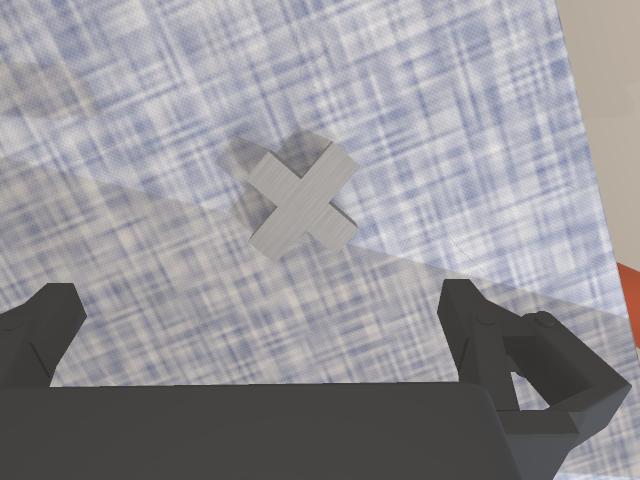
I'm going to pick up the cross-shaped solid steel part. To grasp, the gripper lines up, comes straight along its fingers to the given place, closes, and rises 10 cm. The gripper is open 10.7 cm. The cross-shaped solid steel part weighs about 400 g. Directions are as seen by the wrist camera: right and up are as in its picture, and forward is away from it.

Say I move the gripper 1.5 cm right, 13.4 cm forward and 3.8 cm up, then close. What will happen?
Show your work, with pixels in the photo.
Open fingertips: (227, 206) and (403, 205)
Their height above the table: 0.7 cm
Way in: clear.
The fingers overlap it by 1.6 cm from their tips.
Width at the pads: 5.7 cm
Once gripped, the pads press on it about 20° from head-on.
Weight: about 400 g
Center of mass: (303, 202)
The pads can hold that.
Answer: It's held firmly, and lifts cleanly.
